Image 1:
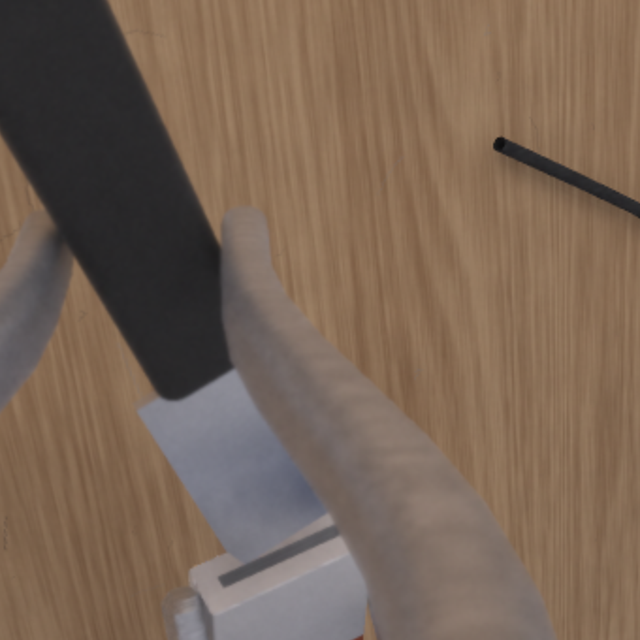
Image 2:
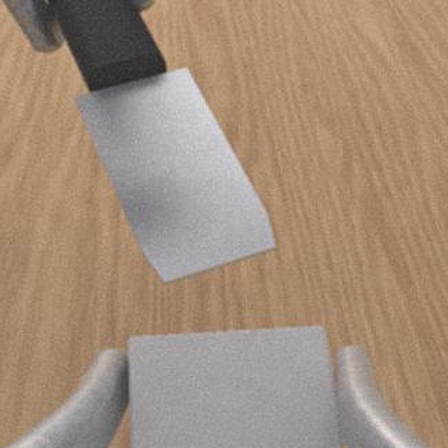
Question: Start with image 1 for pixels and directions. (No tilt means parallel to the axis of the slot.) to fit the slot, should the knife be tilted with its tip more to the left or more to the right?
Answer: left
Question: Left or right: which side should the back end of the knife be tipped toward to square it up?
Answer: Right
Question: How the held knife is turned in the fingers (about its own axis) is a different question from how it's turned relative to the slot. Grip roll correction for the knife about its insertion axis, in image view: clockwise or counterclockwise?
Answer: clockwise
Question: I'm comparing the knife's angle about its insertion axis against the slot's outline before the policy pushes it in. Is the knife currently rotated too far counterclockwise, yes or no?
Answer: No.
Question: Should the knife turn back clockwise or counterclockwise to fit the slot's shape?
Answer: counterclockwise
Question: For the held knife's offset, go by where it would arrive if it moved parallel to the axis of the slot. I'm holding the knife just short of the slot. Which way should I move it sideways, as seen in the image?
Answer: Left.
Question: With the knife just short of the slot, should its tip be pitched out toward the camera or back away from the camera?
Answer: Out toward the camera
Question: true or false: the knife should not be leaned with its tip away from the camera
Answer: true
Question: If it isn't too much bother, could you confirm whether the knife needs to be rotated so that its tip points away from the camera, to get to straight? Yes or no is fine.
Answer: No
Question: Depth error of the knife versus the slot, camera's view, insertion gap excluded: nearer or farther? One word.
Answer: nearer
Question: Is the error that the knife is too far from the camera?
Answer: No
